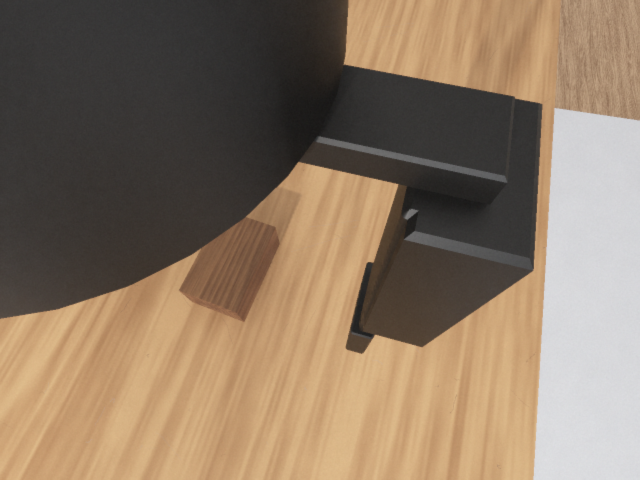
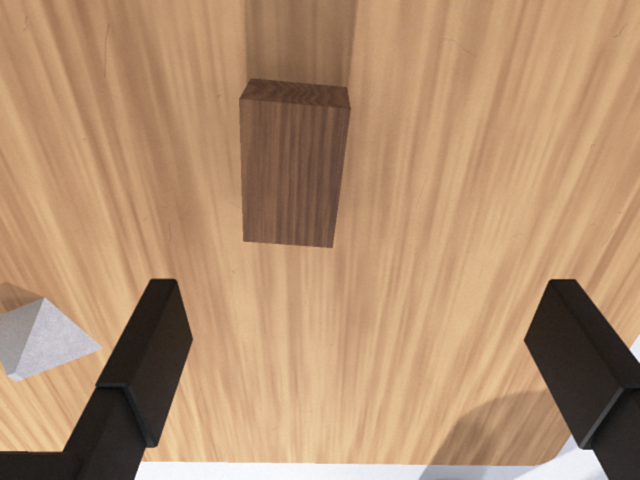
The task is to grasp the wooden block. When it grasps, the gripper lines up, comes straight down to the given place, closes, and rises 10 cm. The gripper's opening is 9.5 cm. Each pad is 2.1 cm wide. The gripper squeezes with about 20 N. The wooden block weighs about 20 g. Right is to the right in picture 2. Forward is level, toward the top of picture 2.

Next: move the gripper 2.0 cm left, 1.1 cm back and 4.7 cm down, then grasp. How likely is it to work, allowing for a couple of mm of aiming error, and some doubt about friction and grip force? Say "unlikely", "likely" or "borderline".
borderline

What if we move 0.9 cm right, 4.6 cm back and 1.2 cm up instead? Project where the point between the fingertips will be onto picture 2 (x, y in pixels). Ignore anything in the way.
(381, 443)

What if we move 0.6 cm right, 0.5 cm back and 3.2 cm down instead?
(368, 254)
